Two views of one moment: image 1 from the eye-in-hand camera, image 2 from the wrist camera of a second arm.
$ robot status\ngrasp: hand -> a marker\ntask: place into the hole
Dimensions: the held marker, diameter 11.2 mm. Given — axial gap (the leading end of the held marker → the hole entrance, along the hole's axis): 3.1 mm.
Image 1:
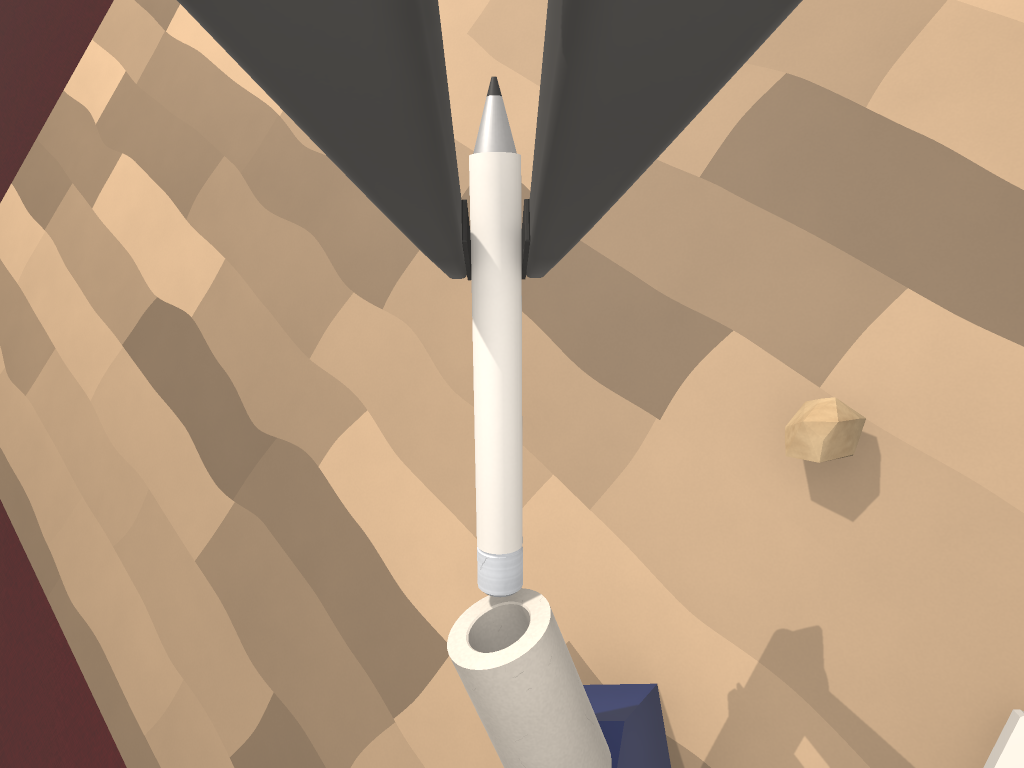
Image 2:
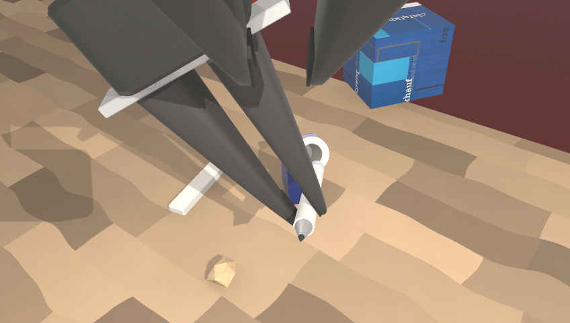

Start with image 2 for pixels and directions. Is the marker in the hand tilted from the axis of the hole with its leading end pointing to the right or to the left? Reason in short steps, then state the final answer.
Leading end at (316, 167)
50 mm back along its center line: (311, 191)
If it were straight, that would be at (331, 172)
The difference has a component of 19.3 px to the left
At about 1.55 px/mm, that's 19.3 / 1.55 = 12.5 mm
Its rear end leans asin(12.5 / 50) = 14° that way, so its leading end points to the right
So: right
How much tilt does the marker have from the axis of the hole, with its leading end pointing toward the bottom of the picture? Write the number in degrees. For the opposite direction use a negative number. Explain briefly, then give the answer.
Leading end at (316, 167)
50 mm back along its center line: (311, 191)
If it were straight, that would be at (331, 172)
The difference has a component of 19.8 px toward the bottom of the picture
At about 1.57 px/mm, that's 19.8 / 1.57 = 12.6 mm
Its rear end leans asin(12.6 / 50) = 15° that way, so its leading end points toward the top of the picture
So: -15
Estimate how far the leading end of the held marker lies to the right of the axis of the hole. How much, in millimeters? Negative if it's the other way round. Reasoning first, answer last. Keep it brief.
Leading end at (316, 167), hole at (312, 154)
Gap along the axis ≈ 3.1 mm
Pushed straight in, it lands at (316, 167)
Its miss has a component of 4.0 px to the right
Scale that way ≈ 1.32 px/mm
Offset = 4.0 / 1.32 = 3.0 mm
So: 3.0
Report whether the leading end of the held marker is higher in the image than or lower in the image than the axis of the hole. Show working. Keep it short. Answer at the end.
Leading end at (316, 167), hole at (312, 154)
Gap along the axis ≈ 3.1 mm
Pushed straight in, it lands at (316, 167)
Its miss has a component of 13.0 px toward the bottom of the picture
Scale that way ≈ 1.34 px/mm
Offset = 13.0 / 1.34 = 9.7 mm
So: lower
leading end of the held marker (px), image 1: (500, 587)
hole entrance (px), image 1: (498, 626)
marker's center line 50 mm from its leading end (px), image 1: (497, 391)
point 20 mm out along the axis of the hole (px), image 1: (467, 557)
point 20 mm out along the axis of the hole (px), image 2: (317, 155)
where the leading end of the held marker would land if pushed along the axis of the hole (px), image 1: (504, 597)
